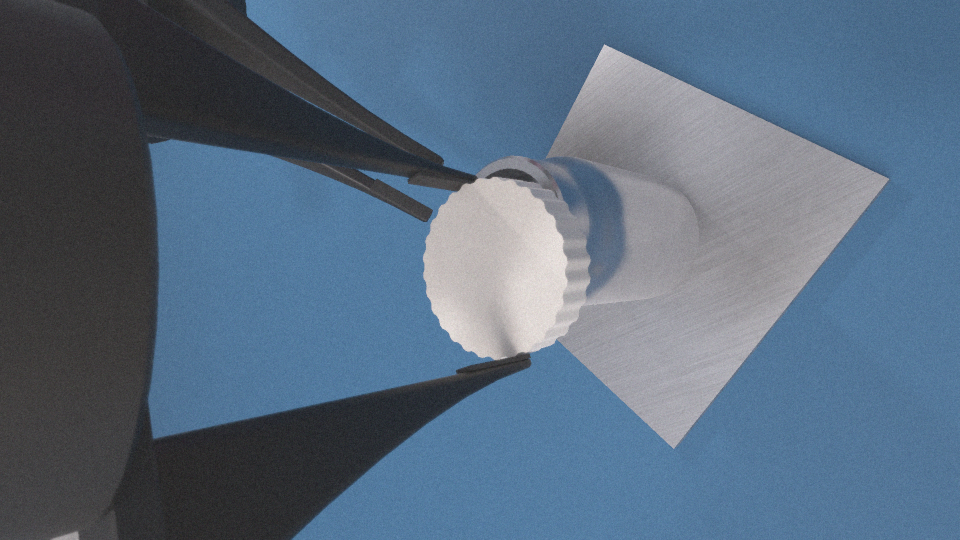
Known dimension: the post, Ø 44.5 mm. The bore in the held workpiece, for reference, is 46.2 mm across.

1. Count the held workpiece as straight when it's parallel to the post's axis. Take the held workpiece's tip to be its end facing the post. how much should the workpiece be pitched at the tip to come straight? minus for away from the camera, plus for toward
+4°

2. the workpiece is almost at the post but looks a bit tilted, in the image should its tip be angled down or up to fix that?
its tip should be angled down.

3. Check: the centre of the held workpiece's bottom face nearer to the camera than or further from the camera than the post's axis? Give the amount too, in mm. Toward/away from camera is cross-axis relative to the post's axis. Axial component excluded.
Nearer, 5.6 mm

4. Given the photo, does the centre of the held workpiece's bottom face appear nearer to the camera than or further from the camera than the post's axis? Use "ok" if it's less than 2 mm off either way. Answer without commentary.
Nearer
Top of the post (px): [504, 228]
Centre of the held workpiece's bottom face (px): [513, 267]
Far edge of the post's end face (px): [455, 228]
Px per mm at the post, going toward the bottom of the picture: 3.3
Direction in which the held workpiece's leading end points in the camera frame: [0.63, -0.05, 0.78]
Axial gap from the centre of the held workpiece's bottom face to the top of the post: 2.0 mm
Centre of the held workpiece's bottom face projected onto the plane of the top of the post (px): [517, 267]
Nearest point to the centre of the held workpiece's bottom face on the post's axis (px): [500, 228]
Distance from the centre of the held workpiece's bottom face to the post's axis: 12.9 mm
